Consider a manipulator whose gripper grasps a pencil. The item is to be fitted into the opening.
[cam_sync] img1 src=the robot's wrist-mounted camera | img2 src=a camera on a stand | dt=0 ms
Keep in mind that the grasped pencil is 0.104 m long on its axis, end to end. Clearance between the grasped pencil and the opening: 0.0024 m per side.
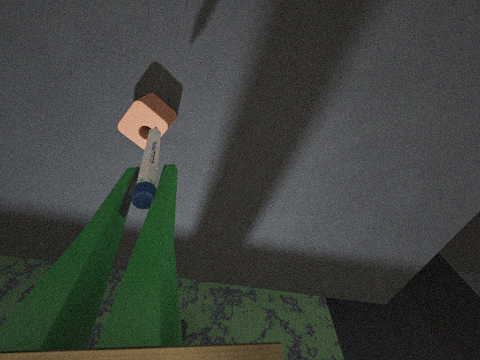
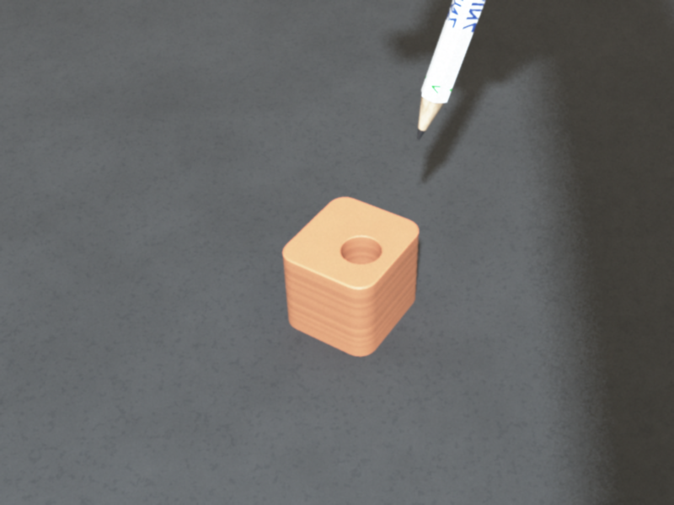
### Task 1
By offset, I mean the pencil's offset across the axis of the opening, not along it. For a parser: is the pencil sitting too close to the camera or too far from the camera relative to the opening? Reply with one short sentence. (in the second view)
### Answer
It is too far from the camera.

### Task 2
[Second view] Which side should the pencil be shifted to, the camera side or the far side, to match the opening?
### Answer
The camera side, 22.6 mm.

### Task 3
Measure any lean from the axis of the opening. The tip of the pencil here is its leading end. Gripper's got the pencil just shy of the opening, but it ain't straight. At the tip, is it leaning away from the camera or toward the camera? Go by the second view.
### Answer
Toward

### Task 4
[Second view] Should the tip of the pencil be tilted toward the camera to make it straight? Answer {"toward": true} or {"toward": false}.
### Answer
{"toward": false}

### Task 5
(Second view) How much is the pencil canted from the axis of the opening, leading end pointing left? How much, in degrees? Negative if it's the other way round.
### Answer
16

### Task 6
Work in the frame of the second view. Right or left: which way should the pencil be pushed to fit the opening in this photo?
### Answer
It should be pushed to the left.

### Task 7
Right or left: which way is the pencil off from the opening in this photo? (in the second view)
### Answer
It's off to the right.
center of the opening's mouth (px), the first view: (146, 132)
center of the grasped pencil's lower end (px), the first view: (156, 126)
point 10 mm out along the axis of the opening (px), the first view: (142, 136)
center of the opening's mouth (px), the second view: (361, 249)
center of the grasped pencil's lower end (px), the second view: (418, 138)
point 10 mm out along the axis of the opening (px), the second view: (361, 227)
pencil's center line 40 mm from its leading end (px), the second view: (457, 32)
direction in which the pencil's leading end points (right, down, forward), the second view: [-0.25, 0.76, 0.60]
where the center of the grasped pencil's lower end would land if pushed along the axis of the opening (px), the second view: (415, 209)
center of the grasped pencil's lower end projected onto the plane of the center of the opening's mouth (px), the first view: (167, 116)

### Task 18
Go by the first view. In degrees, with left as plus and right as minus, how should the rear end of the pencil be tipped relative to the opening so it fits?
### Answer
+16°

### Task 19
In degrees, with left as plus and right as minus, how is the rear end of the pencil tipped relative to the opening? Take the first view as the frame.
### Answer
-16°
